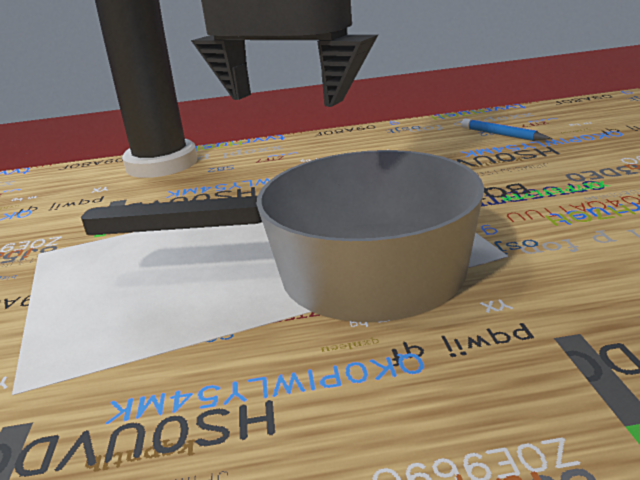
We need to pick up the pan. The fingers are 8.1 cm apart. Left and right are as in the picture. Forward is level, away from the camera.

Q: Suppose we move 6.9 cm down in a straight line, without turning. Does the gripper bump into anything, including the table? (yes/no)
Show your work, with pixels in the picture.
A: Path of the gripper's tip: (285, 100) to (295, 182)
Height above the table: 12.6 cm to 5.7 cm
Nothing is in the way.
Answer: no
